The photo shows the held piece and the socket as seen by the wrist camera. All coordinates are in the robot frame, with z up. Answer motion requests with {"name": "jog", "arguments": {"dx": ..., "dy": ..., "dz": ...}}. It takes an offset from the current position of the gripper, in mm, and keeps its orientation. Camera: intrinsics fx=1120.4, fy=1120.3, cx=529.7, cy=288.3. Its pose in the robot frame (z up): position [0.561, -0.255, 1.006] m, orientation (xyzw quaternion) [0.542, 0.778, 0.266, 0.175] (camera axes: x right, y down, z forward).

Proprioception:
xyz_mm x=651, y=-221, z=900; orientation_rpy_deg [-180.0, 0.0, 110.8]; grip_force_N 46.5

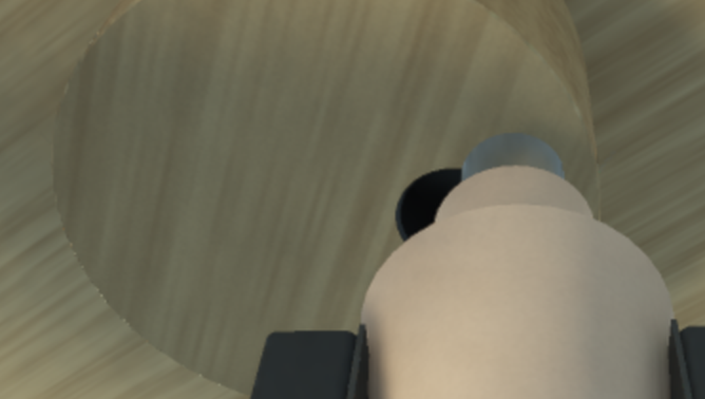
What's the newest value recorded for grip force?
46.5 N
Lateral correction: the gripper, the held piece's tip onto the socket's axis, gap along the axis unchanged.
{"name": "jog", "arguments": {"dx": 15, "dy": -5, "dz": 0}}
